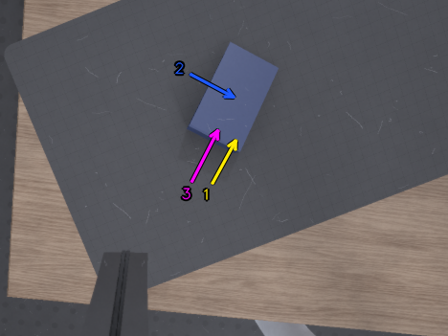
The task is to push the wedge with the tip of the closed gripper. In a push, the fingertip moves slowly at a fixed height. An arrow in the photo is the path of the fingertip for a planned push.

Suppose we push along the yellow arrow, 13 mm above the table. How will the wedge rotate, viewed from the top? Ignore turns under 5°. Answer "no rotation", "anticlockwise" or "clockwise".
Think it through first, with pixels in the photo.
The push goes from [212, 183] to [235, 140].
In the photo, it goes mostly up.
The center of mass is at [228, 108].
The push's line passes right of the center of mass.
Pushing up, right of the center of mass, turns it counterclockwise.
Answer: anticlockwise
